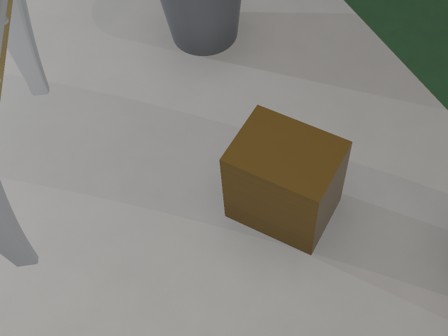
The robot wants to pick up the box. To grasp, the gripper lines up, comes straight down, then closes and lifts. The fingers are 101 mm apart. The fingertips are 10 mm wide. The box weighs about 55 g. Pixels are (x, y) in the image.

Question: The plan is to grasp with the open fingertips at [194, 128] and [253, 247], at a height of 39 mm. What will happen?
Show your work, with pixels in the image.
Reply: Way in: clear.
The fingers overlap it by 28 mm from their tips.
They meet a corner or a slope.
That's too steep for friction to hold.
Answer: It slips out as the fingers close.
